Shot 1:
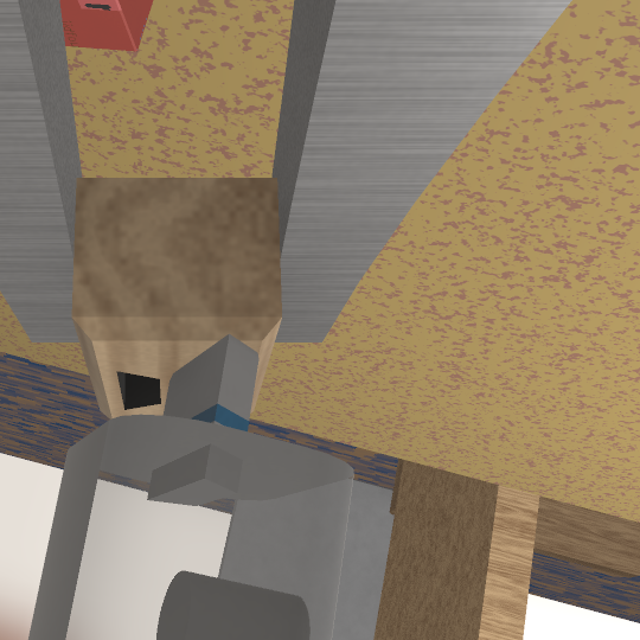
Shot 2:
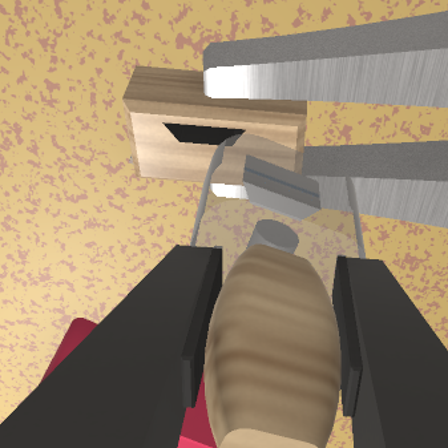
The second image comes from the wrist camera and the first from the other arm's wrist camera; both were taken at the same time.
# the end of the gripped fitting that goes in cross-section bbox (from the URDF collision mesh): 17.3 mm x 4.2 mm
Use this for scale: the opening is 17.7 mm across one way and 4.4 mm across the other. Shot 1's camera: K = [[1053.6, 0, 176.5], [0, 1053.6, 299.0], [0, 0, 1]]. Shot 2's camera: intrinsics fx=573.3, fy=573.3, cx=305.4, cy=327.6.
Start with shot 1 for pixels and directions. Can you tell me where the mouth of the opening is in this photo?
x=140, y=391
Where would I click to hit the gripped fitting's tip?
x=218, y=360
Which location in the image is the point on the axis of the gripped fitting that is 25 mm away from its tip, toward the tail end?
x=171, y=628
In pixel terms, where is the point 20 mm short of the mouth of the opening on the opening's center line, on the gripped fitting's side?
x=138, y=577
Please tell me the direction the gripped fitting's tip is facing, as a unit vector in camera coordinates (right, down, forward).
[0.18, -0.92, 0.34]
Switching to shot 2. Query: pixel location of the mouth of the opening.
x=204, y=135
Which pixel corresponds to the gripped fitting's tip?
x=279, y=175
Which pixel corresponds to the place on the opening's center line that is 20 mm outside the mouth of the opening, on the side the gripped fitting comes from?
x=191, y=194
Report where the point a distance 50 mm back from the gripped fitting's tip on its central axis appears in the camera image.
x=275, y=317
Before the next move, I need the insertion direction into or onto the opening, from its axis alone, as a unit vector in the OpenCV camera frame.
[0.02, -0.78, 0.63]
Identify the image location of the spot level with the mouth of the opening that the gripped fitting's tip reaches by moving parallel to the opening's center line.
x=279, y=172
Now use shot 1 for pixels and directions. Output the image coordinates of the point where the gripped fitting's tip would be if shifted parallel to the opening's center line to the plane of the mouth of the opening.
x=218, y=350
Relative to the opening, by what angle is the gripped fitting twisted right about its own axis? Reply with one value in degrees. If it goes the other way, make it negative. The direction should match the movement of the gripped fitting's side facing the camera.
18
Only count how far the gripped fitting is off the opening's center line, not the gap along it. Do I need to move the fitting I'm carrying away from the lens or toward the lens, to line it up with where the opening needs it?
I need to move it away from the lens.
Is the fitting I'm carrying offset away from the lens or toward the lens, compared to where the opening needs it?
It's offset toward the lens.
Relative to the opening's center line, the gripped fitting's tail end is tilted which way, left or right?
left
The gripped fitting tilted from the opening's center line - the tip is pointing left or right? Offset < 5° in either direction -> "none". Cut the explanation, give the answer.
right
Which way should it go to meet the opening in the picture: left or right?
Left
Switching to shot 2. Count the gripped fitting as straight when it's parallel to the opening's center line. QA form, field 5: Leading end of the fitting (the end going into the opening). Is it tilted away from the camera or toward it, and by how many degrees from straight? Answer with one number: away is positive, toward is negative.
10°
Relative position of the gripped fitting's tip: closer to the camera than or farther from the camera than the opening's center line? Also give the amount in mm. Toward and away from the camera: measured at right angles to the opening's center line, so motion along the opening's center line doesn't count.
farther, 5.9 mm
